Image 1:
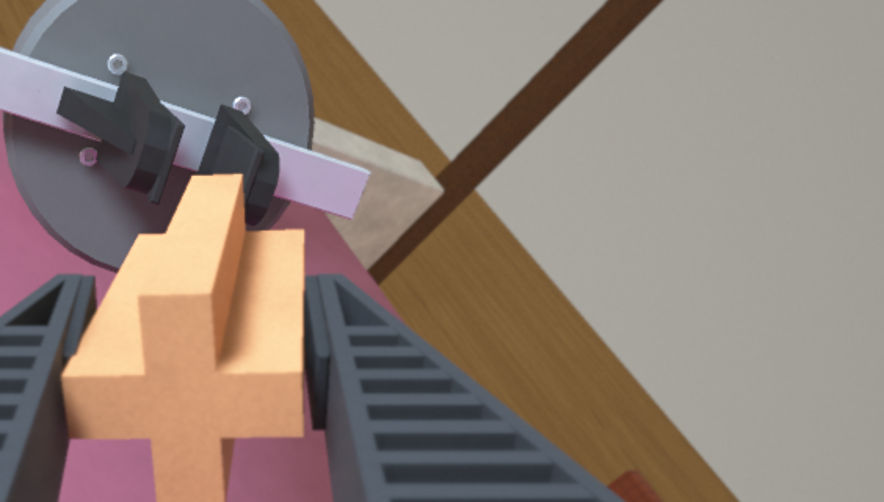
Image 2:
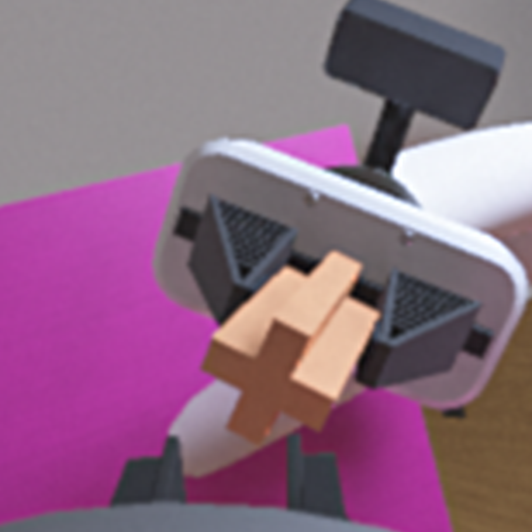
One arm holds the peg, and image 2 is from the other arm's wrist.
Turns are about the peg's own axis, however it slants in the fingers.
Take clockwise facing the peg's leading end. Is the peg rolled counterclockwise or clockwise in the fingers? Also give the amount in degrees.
clockwise, 3.3 degrees
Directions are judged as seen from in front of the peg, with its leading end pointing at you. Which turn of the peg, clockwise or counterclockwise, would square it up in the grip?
counterclockwise
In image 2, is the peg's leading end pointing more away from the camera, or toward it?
toward
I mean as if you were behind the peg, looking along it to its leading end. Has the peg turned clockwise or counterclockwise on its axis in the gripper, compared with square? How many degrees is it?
counterclockwise, 3.3 degrees
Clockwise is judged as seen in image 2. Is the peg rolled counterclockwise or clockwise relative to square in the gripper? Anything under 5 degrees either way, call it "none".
none
